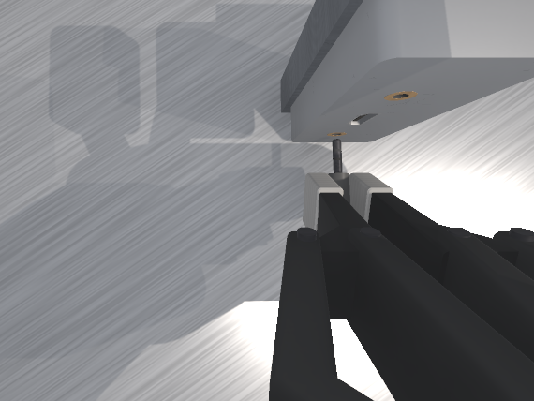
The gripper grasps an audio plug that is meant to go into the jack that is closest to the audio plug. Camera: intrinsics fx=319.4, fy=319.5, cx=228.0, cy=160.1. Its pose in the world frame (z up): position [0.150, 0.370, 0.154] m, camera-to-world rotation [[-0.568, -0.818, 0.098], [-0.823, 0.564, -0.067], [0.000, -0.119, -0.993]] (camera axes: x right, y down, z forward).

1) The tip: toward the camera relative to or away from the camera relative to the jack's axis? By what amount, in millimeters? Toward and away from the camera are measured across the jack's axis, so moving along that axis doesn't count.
0.0 mm

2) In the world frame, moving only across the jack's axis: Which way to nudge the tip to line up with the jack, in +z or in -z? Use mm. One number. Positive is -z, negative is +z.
-0.1

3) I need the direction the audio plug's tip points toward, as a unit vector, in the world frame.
[0.82, -0.57, 0.00]

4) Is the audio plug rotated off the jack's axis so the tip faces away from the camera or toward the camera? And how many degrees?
Can't tell exactly from this view: probably between 17° toward and 11° away. A closer look or another angle would help.

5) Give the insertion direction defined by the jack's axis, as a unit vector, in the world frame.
[0.82, -0.57, 0.00]

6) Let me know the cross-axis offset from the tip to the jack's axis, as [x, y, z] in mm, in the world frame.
[0.0, 0.0, 0.1]
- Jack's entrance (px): [336, 134]
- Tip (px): [336, 139]
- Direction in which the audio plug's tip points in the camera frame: [0.00, -0.99, 0.12]
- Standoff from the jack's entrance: 2.1 mm
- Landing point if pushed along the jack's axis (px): [336, 134]
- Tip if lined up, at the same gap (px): [336, 139]
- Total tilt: 0°
